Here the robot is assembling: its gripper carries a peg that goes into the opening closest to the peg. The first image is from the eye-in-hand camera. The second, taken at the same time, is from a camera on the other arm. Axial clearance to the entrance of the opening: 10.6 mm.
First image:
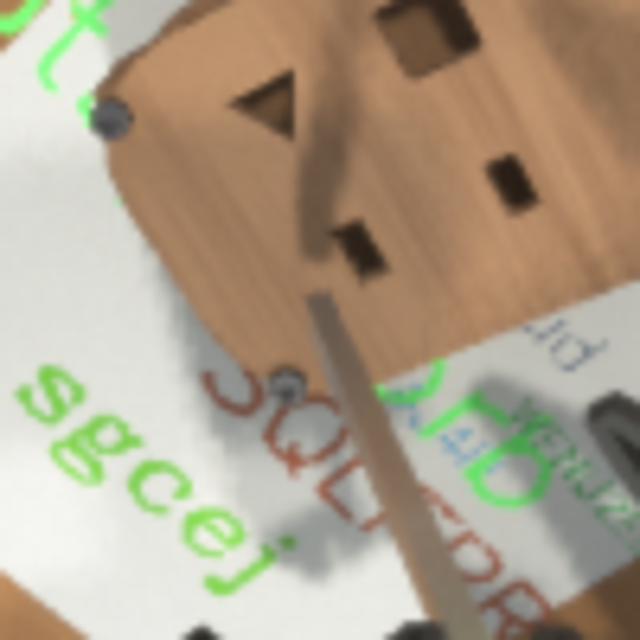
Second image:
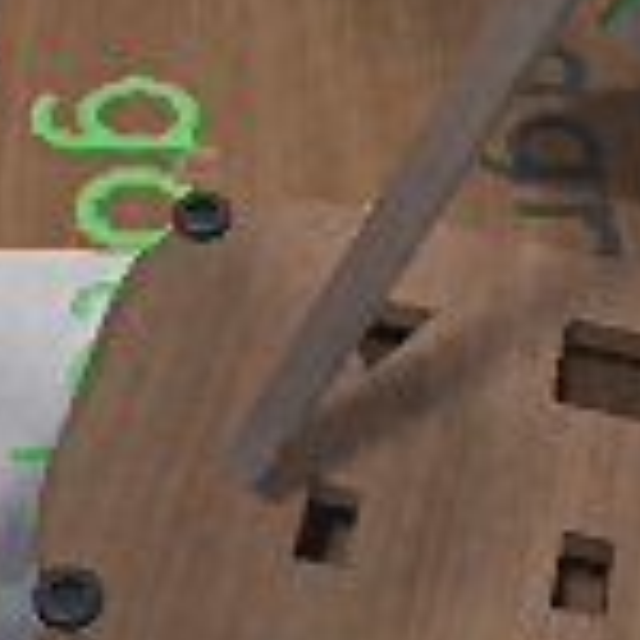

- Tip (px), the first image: (320, 317)
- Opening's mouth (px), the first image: (360, 251)
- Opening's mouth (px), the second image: (328, 521)
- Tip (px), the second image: (264, 441)
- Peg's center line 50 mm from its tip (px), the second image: (512, 43)
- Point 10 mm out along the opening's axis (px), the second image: (337, 443)
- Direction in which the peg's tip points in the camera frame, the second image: [-0.28, 0.45, 0.85]
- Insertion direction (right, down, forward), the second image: [-0.04, 0.63, 0.78]
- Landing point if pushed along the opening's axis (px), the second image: (258, 524)
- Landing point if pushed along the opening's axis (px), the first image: (329, 279)
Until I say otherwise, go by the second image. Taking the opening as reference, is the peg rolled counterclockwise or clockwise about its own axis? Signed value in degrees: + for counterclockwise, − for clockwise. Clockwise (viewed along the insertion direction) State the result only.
-20
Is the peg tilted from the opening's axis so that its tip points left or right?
Left
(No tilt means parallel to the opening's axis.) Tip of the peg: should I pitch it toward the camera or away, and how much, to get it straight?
Toward, 9°
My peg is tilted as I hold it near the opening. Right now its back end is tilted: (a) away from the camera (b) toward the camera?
b
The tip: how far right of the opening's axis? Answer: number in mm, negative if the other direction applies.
-5.6
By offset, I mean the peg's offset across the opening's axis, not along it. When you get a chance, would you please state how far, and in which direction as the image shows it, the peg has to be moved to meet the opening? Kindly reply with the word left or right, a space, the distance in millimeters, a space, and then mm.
right 5.6 mm
